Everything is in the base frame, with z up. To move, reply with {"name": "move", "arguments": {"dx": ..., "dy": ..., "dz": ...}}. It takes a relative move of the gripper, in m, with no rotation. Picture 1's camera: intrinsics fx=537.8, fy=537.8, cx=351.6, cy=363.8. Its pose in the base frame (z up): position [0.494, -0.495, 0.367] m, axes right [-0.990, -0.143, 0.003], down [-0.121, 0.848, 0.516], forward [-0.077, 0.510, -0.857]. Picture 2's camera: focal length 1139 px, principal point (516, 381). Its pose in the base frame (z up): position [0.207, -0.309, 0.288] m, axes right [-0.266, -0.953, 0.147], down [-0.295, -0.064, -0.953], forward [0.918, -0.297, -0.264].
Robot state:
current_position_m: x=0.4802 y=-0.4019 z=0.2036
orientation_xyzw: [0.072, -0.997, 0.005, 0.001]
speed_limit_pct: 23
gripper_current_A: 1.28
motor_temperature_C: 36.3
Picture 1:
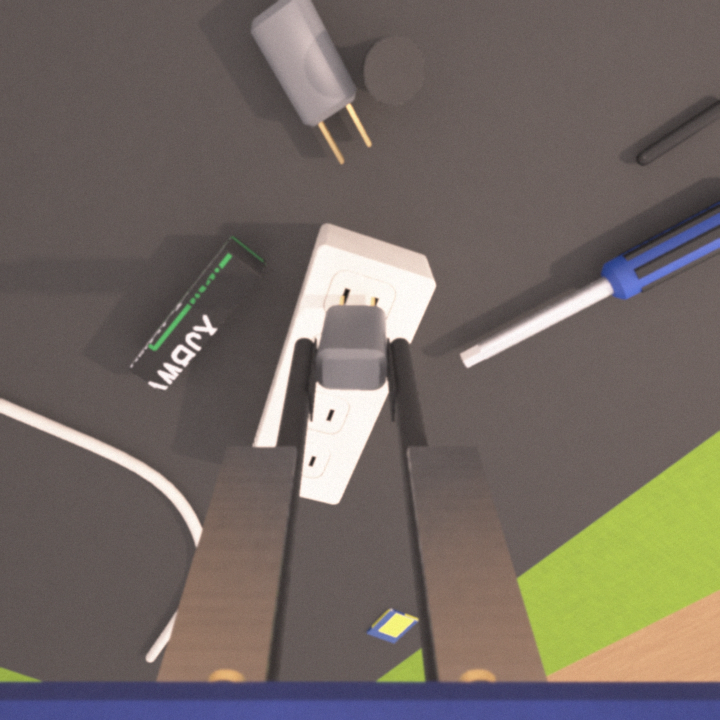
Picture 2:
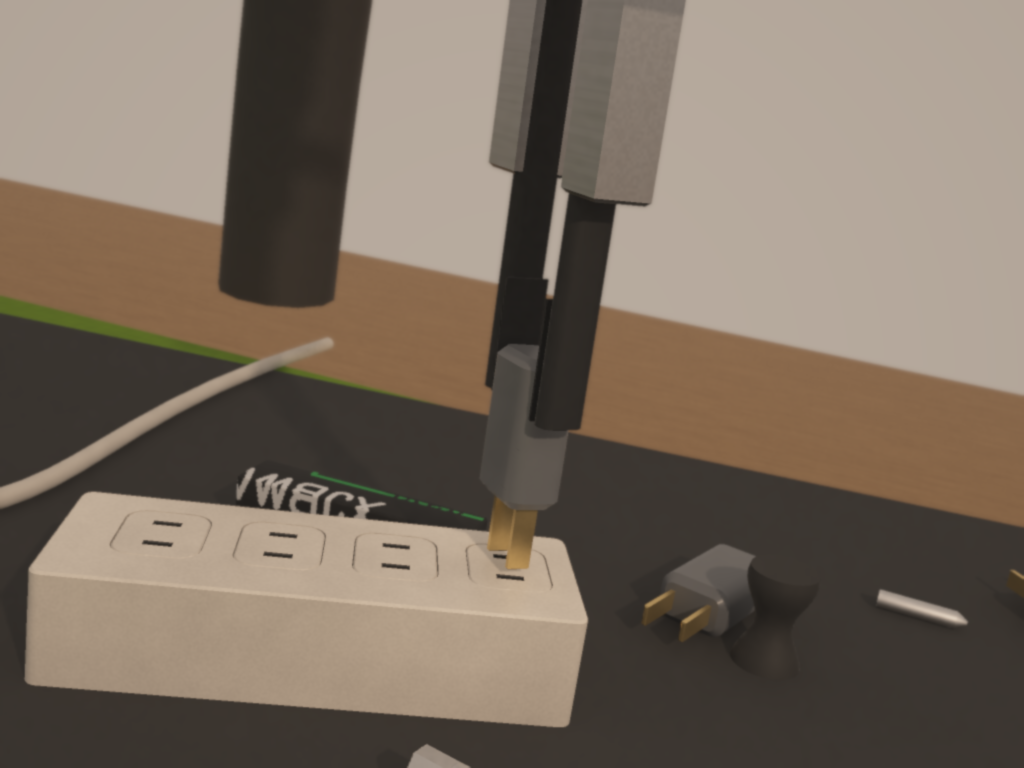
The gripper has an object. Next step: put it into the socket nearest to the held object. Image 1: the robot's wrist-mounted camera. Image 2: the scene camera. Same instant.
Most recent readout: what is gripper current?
1.28 A

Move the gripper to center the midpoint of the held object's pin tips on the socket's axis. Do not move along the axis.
{"name": "move", "arguments": {"dx": -0.0008, "dy": -0.0004, "dz": 0.0000}}
